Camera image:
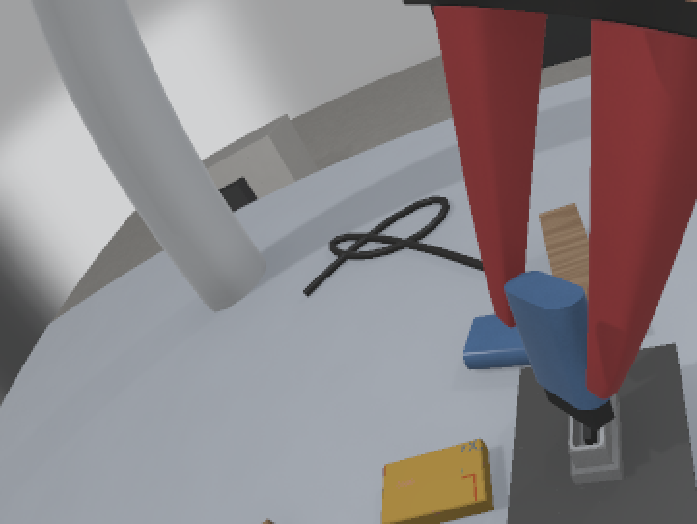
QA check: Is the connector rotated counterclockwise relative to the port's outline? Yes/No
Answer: Yes

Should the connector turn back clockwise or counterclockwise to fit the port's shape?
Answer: clockwise

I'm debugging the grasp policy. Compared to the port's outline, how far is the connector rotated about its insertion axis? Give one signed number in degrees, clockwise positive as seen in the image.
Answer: -43°

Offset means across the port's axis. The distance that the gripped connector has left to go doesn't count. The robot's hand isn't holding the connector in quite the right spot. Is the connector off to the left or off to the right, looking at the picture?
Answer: It's off to the left.

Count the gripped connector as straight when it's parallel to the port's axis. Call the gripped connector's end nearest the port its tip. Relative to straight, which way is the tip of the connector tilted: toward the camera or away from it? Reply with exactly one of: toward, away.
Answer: toward

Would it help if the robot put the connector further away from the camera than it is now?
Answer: Yes
